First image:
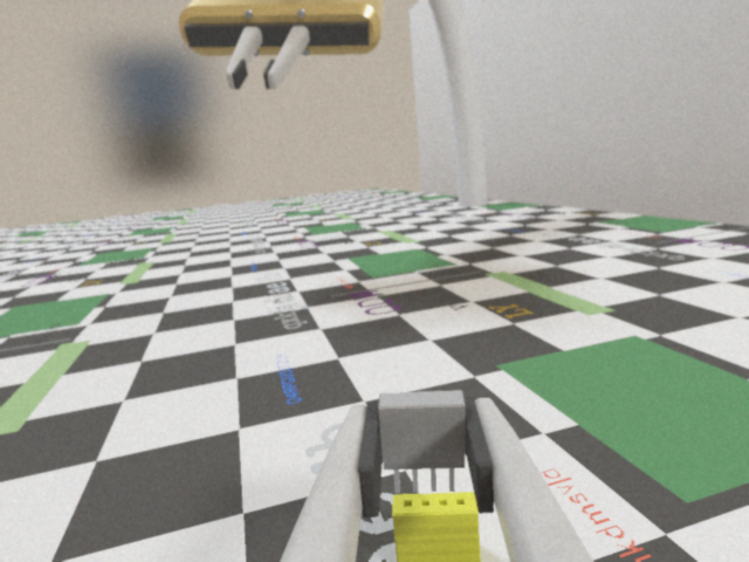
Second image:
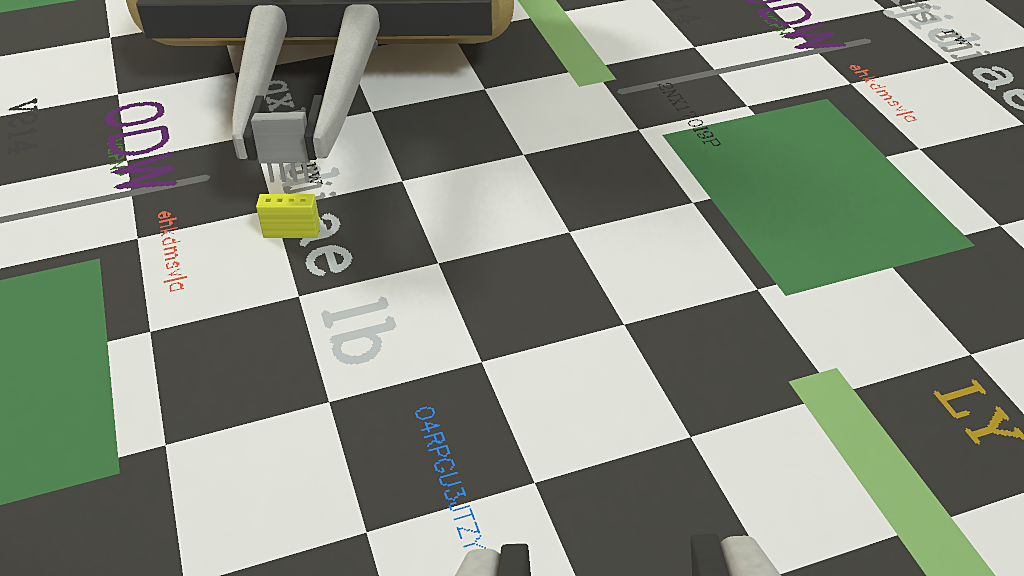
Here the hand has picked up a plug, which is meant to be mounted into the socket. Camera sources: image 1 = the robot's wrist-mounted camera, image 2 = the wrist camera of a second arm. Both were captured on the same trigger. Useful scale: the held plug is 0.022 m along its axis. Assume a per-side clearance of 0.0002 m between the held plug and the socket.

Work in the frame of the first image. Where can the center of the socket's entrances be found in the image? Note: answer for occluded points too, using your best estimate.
[434, 502]
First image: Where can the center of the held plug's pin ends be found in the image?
[424, 490]
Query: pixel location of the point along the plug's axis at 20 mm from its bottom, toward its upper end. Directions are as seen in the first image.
[421, 405]
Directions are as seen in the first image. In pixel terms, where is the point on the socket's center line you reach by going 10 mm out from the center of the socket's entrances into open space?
[430, 458]
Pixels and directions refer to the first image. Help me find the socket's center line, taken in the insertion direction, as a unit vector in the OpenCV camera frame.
[0.09, 0.97, 0.24]
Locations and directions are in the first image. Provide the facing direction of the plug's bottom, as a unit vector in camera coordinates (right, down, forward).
[0.07, 0.92, 0.39]
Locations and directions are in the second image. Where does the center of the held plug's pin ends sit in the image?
[289, 181]
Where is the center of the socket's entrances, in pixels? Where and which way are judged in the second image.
[285, 199]
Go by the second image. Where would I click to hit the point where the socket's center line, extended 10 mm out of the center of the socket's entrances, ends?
[280, 173]
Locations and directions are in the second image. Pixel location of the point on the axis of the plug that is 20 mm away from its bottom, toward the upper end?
[279, 120]
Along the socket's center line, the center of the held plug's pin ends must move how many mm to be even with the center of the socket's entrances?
5.0 mm
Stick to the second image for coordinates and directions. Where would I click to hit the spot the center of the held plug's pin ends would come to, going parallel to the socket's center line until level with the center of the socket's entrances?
[292, 194]
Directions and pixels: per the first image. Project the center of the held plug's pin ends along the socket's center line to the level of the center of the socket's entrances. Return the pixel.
[426, 511]
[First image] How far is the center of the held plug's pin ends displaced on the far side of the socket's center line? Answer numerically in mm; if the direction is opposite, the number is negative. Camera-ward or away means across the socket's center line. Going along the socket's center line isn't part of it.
-2.7
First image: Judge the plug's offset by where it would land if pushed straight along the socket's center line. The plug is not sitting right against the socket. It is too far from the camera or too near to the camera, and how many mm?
Too near to the camera, by 2.7 mm.
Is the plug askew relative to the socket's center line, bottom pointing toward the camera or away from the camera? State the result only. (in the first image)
Away
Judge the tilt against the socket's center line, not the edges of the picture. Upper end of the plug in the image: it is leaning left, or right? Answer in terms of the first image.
right
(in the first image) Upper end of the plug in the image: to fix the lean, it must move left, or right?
left
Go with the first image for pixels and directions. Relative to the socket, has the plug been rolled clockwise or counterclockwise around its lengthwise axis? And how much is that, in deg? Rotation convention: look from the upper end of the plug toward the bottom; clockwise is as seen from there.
0°
